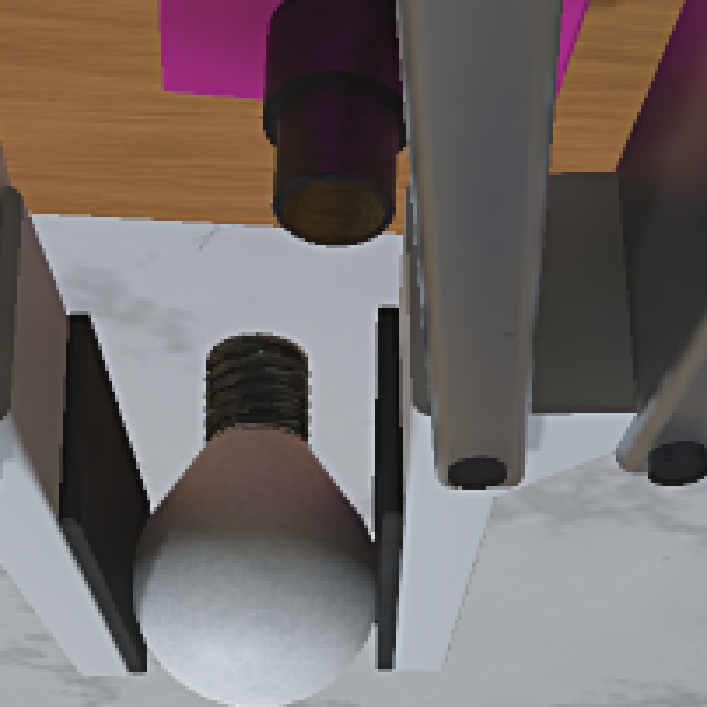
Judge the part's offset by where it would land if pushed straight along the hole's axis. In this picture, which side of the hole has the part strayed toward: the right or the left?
It has strayed toward the left.

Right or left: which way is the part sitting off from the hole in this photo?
left

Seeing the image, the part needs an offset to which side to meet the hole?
The right

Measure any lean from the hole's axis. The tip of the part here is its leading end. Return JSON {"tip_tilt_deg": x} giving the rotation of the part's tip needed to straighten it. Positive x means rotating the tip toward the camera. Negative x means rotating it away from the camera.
{"tip_tilt_deg": 2}

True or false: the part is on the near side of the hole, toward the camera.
True

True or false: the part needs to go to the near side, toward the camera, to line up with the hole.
False

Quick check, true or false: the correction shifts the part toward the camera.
False

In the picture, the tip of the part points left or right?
left

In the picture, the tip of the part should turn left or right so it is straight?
right
